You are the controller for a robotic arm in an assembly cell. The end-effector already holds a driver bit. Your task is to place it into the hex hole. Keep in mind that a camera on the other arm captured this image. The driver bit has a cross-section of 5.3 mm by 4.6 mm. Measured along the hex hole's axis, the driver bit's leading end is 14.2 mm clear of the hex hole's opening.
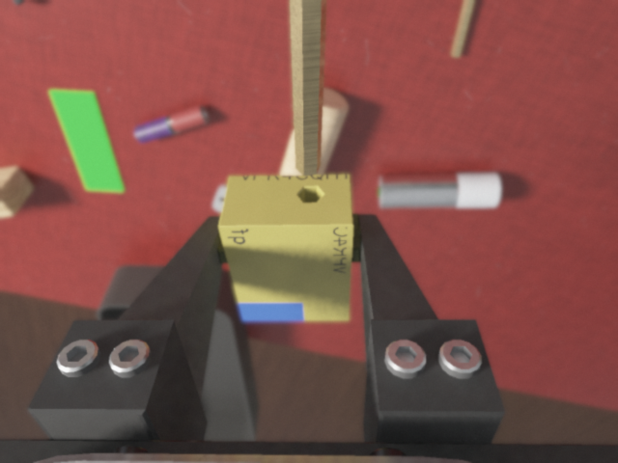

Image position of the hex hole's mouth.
(310, 194)

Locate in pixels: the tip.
(308, 167)

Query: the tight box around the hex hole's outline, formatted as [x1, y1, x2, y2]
[298, 186, 322, 201]

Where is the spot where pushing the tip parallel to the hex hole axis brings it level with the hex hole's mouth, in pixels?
(310, 217)

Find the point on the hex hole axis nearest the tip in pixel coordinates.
(307, 145)

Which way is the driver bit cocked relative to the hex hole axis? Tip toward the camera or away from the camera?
away

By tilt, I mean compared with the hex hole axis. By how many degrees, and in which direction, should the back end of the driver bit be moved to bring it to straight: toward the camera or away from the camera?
9.9°, away from the camera

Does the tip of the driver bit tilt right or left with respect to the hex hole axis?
left

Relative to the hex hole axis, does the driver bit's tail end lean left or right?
right

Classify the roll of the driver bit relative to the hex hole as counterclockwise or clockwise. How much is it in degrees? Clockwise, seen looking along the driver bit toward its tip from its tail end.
counterclockwise, 11.7°

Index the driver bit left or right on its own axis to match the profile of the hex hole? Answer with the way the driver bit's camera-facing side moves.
left

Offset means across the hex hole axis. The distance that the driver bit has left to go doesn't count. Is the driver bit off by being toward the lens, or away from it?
Toward the lens, 8 mm.
